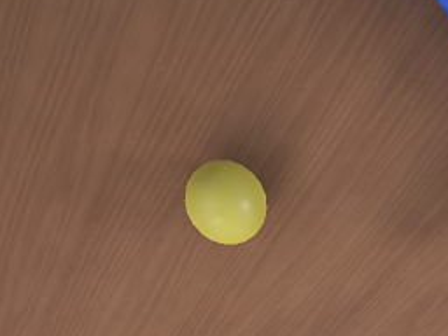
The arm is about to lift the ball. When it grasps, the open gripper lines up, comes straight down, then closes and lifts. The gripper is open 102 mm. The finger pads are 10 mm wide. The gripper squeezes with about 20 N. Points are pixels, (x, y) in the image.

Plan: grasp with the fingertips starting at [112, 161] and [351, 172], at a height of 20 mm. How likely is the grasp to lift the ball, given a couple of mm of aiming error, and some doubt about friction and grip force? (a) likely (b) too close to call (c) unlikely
c
